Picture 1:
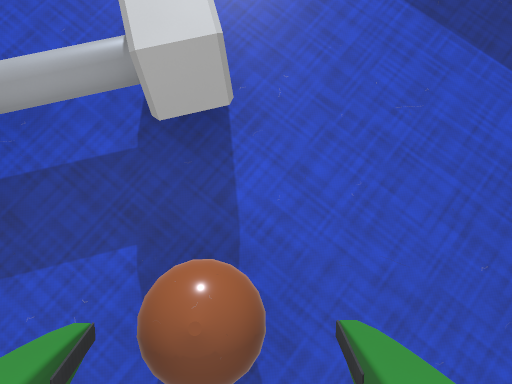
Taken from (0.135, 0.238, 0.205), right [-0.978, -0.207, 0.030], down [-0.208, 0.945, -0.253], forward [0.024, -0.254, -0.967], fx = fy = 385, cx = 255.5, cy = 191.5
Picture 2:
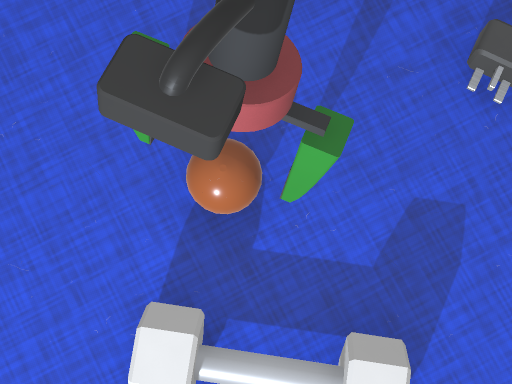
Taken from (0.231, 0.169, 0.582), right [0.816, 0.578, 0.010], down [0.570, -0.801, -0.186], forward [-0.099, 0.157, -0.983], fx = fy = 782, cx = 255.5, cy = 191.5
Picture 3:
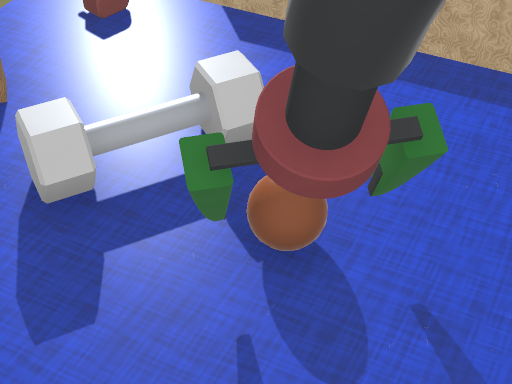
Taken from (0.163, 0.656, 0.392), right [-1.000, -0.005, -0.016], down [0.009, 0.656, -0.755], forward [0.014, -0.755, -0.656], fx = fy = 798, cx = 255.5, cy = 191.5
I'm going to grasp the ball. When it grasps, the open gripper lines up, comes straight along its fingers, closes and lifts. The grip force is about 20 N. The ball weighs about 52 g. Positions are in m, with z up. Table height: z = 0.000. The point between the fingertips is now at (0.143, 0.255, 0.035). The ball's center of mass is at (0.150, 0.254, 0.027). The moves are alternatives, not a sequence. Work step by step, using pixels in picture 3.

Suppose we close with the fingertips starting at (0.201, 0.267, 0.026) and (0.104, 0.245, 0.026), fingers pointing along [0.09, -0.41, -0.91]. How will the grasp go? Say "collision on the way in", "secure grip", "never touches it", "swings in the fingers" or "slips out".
Open fingertips: (210, 224) and (353, 202)
Their height above the table: 0.026 m
Way in: clear.
The fingers overlap it by 0.028 m from their tips.
Width at the pads: 0.054 m
Once gripped, the pads press on it head-on.
Weight: about 52 g
Center of mass: (287, 210)
The pads can hold that.
Answer: secure grip

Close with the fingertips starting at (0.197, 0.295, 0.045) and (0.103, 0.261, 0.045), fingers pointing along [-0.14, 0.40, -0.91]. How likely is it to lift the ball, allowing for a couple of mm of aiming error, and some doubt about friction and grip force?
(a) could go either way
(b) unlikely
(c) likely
Open fingertips: (214, 232) and (359, 195)
Their height above the table: 0.045 m
Way in: clear.
The fingers overlap it by 0.006 m from their tips.
They meet a corner or a slope.
That's too steep for friction to hold.
Answer: b

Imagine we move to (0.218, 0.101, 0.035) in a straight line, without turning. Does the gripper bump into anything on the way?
Path of the gripper's tip: (297, 202) to (200, 78)
Height above the table: 0.035 m to 0.035 m
After 0.109 m, a finger hits the dumbbell at (154, 122).
Answer: Yes.

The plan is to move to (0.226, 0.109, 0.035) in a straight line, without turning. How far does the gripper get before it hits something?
Path of the gripper's tip: (297, 202) to (189, 84)
Height above the table: 0.035 m to 0.035 m
After 0.109 m, a finger hits the dumbbell at (145, 125).
Answer: About 0.109 m

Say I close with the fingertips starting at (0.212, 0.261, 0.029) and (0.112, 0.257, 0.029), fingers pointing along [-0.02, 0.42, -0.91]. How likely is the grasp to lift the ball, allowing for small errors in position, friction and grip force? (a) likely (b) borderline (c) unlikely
Open fingertips: (194, 215) and (342, 210)
Their height above the table: 0.029 m
Way in: clear.
The fingers overlap it by 0.028 m from their tips.
Width at the pads: 0.054 m
Once gripped, the pads press on it about 5° from head-on.
Weight: about 52 g
Center of mass: (287, 210)
The pads can hold that.
Answer: a

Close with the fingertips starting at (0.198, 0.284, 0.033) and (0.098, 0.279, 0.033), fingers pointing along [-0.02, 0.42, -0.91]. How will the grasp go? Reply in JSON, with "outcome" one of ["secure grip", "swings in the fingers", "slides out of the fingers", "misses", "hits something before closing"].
Open fingertips: (213, 234) and (367, 228)
Their height above the table: 0.033 m
Way in: clear.
The fingers overlap it by 0.020 m from their tips.
They meet a corner or a slope.
That's too steep for friction to hold.
Answer: {"outcome": "slides out of the fingers"}
